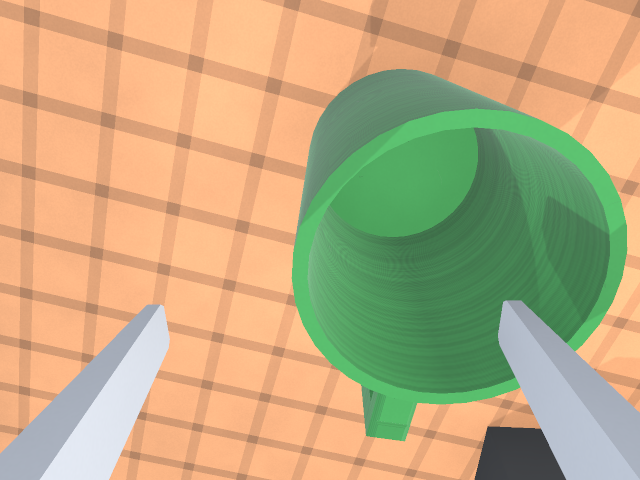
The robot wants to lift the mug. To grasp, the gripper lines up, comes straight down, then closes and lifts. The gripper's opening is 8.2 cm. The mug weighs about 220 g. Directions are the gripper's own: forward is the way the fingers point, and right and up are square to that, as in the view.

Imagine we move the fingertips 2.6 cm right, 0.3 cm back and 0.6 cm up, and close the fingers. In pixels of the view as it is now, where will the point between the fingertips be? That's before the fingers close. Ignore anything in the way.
[445, 305]

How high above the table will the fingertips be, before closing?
9.7 cm

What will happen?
It's held firmly, and lifts cleanly.
